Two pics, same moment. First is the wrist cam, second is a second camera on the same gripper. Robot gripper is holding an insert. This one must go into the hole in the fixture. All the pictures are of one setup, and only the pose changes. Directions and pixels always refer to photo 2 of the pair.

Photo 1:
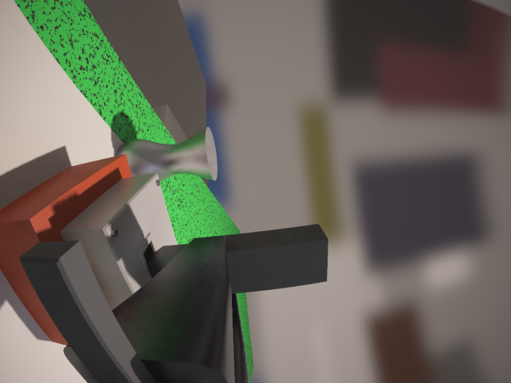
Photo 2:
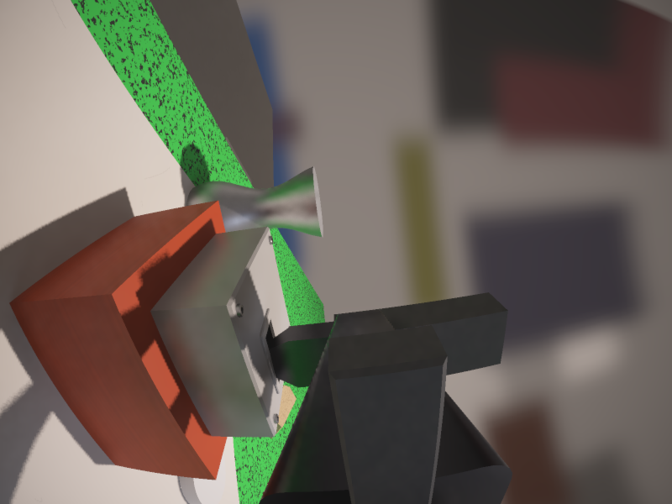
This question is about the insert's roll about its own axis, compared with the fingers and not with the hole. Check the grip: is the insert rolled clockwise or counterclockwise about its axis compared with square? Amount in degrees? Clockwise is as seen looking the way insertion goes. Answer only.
0 degrees
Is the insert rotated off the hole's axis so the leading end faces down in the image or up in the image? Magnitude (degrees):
down, 1 degree
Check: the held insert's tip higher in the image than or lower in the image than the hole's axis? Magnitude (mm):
lower, 3.0 mm
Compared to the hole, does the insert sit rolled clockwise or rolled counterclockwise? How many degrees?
clockwise, 5 degrees
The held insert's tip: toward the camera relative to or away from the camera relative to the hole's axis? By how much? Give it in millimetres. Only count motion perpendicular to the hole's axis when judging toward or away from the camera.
toward, 4.4 mm
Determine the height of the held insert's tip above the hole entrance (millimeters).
0.3 mm

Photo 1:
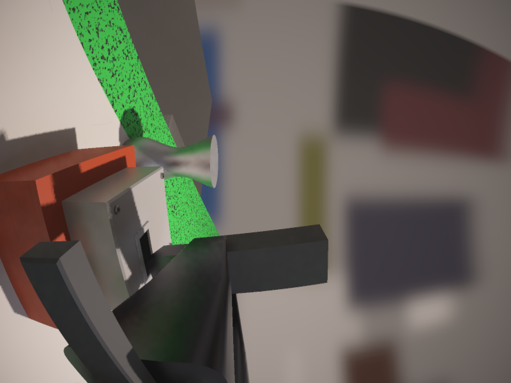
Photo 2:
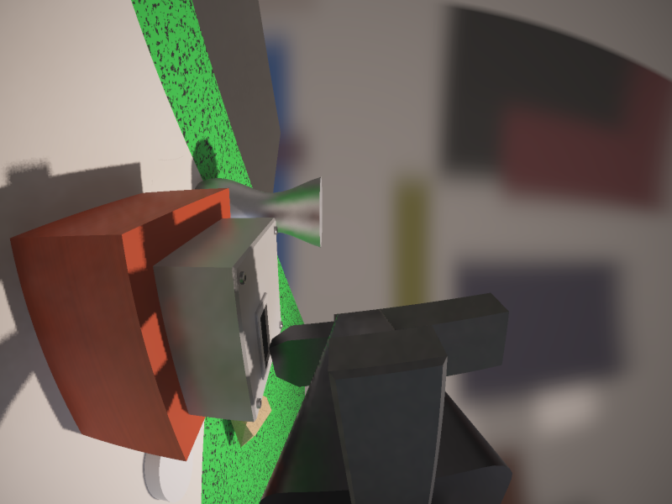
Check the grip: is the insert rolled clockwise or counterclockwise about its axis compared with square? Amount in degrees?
0 degrees
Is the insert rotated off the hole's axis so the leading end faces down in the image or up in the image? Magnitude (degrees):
down, 6 degrees
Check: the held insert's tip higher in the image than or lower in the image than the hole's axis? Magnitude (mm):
lower, 9.0 mm
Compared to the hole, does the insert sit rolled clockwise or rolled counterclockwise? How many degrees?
0 degrees
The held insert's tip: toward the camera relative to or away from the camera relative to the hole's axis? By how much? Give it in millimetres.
toward, 0.7 mm
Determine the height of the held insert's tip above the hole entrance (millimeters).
3.8 mm

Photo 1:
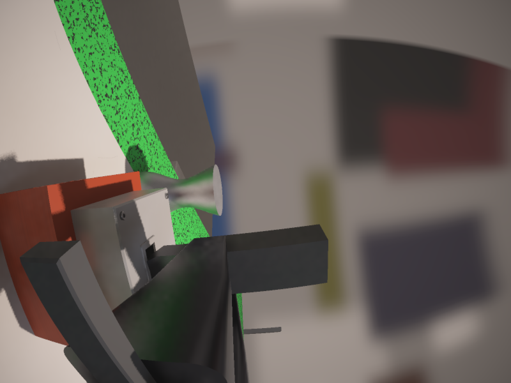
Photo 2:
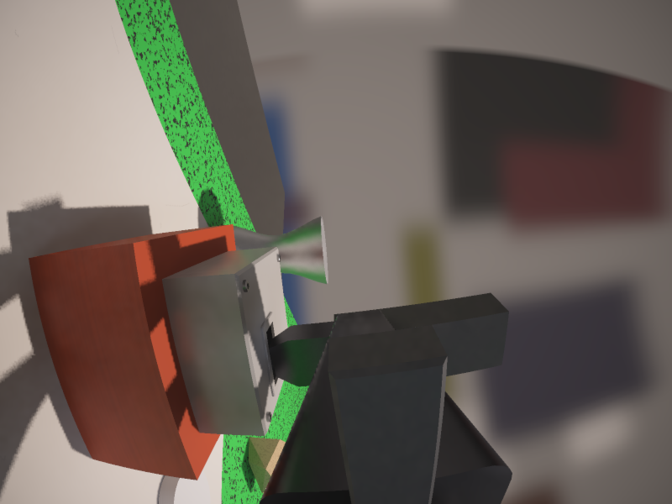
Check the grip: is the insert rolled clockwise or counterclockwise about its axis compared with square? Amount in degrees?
0 degrees
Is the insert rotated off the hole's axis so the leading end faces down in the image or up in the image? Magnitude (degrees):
down, 2 degrees
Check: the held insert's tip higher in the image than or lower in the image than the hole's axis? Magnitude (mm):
lower, 1.9 mm
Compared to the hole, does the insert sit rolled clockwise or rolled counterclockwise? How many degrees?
counterclockwise, 10 degrees
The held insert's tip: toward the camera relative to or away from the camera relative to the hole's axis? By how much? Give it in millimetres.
toward, 4.8 mm
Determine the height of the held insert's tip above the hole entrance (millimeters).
1.1 mm

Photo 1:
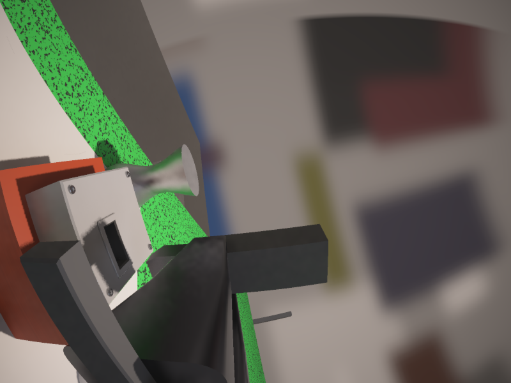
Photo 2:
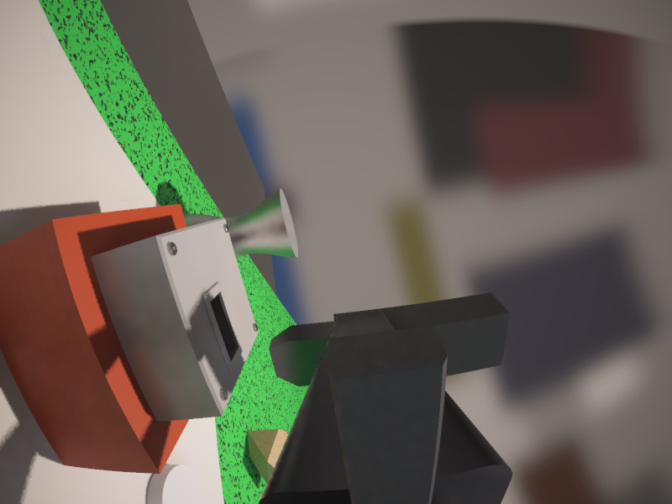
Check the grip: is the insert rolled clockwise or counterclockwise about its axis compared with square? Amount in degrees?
counterclockwise, 2 degrees
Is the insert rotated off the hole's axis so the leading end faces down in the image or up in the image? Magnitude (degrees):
up, 7 degrees
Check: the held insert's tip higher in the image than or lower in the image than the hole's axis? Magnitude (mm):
lower, 16.5 mm
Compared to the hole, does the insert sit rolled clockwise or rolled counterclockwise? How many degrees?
counterclockwise, 9 degrees
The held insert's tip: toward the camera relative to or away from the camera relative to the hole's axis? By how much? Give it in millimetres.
away, 11.4 mm
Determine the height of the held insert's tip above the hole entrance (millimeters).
14.1 mm

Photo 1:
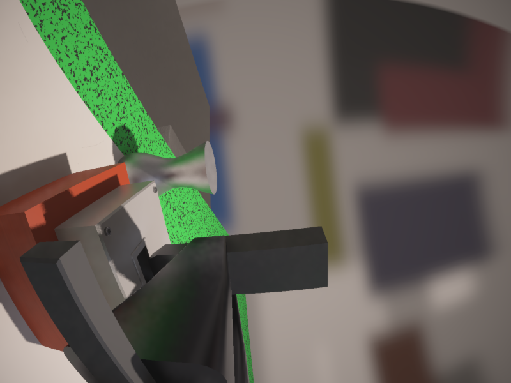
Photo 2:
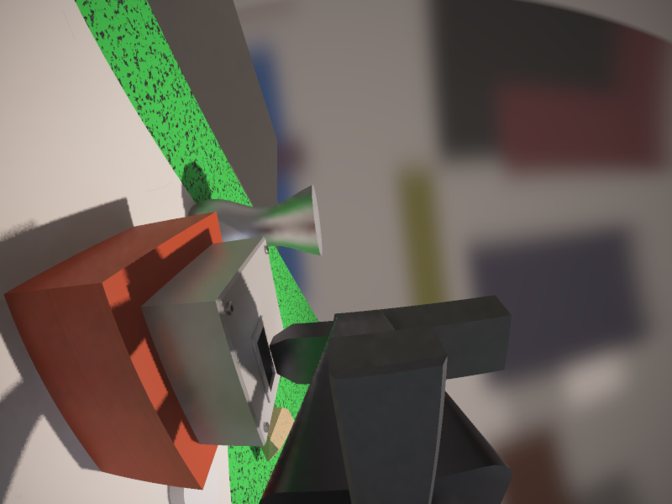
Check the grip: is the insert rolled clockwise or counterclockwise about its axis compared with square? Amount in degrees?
0 degrees
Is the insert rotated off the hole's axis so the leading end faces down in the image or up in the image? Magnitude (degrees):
up, 2 degrees
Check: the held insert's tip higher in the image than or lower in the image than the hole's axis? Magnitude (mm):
higher, 1.5 mm
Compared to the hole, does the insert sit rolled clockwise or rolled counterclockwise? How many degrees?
0 degrees
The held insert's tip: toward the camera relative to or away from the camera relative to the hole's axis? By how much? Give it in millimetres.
away, 2.6 mm
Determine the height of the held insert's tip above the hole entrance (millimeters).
2.9 mm
